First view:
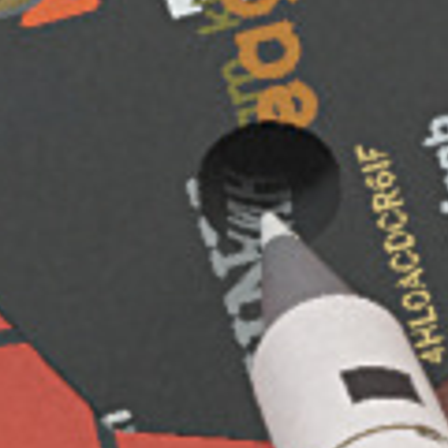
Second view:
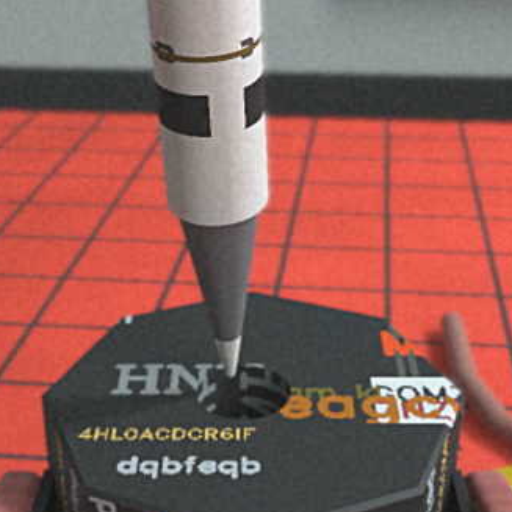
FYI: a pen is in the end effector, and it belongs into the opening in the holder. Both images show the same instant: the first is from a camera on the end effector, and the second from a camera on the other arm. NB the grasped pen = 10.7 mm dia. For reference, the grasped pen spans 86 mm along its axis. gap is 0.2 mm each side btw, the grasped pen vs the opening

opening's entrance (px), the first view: (269, 187)
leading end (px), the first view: (268, 219)
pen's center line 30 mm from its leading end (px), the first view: (347, 405)
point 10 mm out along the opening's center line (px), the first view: (273, 242)
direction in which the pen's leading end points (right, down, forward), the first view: [-0.28, -0.37, 0.89]
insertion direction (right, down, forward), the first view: [-0.14, -0.37, 0.92]
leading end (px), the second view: (230, 373)
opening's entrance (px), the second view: (244, 391)
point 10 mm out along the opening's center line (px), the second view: (243, 318)
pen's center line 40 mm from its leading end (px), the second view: (207, 64)
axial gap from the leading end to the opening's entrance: 2.1 mm
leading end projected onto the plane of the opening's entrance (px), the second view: (230, 388)
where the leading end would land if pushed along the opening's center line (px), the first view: (267, 208)

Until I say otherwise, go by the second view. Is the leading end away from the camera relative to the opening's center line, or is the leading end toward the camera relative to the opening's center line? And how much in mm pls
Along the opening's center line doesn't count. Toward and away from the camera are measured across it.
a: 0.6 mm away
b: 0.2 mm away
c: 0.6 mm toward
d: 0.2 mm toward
a

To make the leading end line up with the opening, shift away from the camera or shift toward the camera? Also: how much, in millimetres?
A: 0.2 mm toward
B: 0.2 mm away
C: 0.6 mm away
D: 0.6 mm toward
D

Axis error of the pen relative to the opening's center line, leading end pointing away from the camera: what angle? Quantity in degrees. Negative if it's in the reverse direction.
8

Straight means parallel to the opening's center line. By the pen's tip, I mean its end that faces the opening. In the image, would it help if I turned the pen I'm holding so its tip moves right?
No

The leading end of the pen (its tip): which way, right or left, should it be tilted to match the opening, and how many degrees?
Left, 3°

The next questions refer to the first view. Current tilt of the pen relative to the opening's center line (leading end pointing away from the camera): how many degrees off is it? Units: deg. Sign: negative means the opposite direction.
-1
